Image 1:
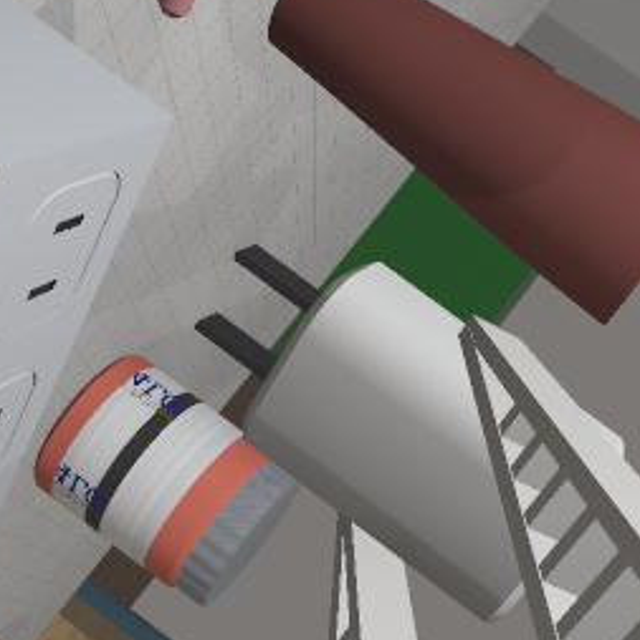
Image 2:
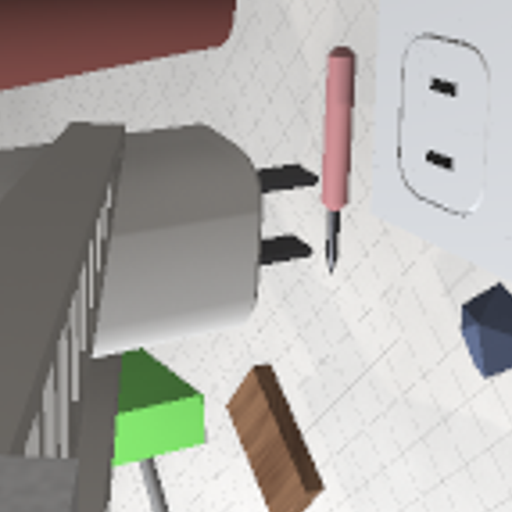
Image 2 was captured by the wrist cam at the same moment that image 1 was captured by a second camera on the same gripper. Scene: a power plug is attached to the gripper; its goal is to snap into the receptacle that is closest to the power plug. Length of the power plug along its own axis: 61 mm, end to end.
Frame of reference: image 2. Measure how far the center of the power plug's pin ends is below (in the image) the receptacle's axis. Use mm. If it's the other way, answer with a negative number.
10.6
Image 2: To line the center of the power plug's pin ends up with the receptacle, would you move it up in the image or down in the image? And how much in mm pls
10.6 mm up
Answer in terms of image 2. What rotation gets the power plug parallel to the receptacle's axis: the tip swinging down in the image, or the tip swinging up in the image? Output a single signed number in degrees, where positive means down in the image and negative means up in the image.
0
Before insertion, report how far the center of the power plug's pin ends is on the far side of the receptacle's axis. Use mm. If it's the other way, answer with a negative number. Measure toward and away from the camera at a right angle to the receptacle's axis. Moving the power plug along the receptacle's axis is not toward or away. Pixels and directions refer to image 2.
6.5
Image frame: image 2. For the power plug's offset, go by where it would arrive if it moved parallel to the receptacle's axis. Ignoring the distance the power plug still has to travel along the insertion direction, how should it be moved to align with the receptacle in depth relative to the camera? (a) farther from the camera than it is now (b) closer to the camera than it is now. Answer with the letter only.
b
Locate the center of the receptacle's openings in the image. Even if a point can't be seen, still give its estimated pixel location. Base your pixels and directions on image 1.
(55, 257)
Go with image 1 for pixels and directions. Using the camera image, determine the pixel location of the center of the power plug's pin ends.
(223, 285)
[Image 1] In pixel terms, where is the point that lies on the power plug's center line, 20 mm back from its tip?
(331, 365)
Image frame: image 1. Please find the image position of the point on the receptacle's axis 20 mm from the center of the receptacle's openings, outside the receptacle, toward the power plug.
(157, 334)
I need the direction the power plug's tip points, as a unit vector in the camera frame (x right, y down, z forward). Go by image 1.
[-0.80, -0.60, 0.08]
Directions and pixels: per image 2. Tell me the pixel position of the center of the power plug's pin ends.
(306, 209)
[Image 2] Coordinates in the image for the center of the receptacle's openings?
(441, 123)
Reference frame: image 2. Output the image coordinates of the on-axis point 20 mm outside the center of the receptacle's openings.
(341, 138)
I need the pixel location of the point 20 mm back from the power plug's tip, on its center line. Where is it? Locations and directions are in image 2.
(198, 228)
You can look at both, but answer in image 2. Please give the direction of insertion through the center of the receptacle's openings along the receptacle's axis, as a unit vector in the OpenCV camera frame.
[0.90, -0.14, 0.41]
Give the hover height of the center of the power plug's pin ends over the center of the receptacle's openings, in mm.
24.8
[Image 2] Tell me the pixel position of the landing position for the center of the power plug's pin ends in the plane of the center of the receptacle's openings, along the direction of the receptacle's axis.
(428, 188)
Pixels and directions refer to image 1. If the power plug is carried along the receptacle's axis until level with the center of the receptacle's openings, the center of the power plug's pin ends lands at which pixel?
(92, 188)
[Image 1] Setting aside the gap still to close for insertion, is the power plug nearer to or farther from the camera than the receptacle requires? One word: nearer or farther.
nearer
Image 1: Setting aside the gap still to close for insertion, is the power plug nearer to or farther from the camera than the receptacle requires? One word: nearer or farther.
nearer
